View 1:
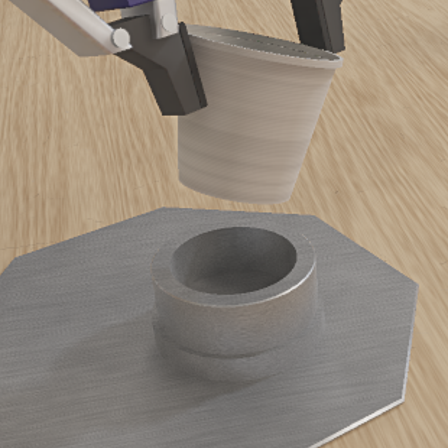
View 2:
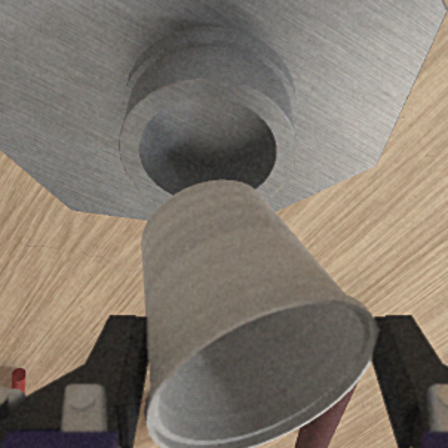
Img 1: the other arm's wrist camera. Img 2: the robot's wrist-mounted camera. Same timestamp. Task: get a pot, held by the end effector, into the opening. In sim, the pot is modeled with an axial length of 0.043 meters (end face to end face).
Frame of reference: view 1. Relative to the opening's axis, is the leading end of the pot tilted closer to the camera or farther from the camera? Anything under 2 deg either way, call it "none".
Closer
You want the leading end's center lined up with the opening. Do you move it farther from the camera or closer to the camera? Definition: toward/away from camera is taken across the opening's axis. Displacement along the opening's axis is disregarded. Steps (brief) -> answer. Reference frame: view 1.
View 1: leading end at (234, 186), opening at (233, 258)
View 2: leading end at (206, 230), opening at (208, 153)
Let g be the gap along the axis, d the offset away from view 1's camera, and s the offset to the right in view 1
s ≈ 2.4 mm
In view 1 it looks 21.4 mm out along the axis: 0.85 g + 0.53 d = 21.4
In view 2 it looks 19.8 mm out along the axis: 0.65 g - 0.62 d + 0.45 s = 19.8
Solving: g = 26.6 mm, d = -2.3 mm
Answer: Farther
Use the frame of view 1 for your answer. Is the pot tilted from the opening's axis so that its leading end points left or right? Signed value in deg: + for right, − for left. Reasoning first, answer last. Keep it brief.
Leading end at (234, 186)
30 mm back along its center line: (251, 87)
If it were straight, that would be at (226, 91)
The difference has a component of 26.0 px right
At about 3.52 px/mm, that's 26.0 / 3.52 = 7.4 mm
Its rear end leans asin(7.4 / 30) = 14° that way, so its leading end points left
Answer: -14
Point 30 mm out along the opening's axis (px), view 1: (225, 174)
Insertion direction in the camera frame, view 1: [0.02, 0.83, 0.56]
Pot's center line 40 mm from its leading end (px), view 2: (263, 371)
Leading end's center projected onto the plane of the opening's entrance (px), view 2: (209, 162)
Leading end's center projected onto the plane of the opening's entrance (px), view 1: (241, 262)
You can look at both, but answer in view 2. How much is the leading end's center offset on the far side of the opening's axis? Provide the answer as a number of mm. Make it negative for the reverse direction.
3.3
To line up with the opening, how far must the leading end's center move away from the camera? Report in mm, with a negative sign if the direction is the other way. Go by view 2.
-3.3
